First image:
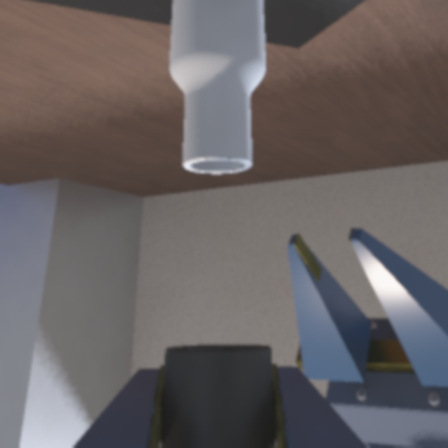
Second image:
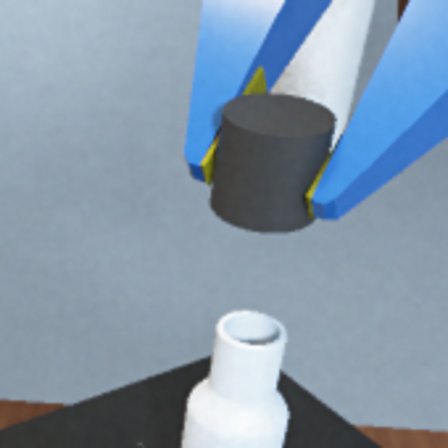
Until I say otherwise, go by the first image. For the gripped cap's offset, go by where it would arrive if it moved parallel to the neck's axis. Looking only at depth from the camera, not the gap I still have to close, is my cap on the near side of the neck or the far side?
It's on the far side.
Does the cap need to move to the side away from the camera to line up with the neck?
No
